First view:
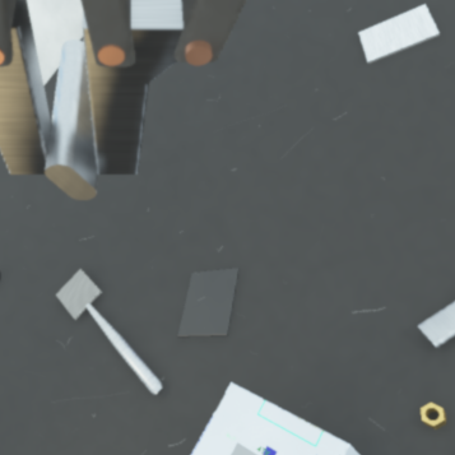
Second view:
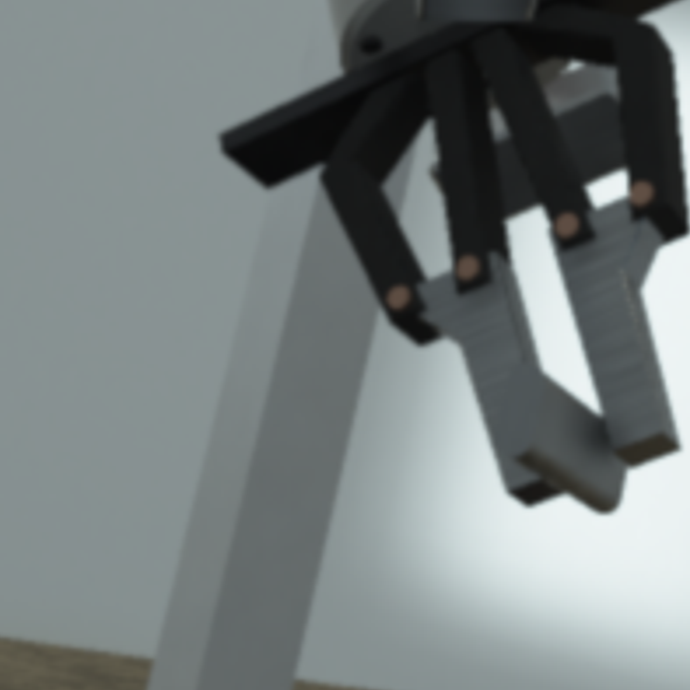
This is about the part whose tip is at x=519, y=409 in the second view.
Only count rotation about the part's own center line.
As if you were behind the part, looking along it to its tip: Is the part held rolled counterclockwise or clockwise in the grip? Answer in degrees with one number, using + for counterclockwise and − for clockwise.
29

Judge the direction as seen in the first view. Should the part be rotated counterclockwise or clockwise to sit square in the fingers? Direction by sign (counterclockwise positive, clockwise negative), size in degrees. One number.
-29

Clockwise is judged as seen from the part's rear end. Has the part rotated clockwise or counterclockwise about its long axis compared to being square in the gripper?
Counterclockwise

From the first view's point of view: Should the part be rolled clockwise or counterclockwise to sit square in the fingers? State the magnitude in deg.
Clockwise, 29°
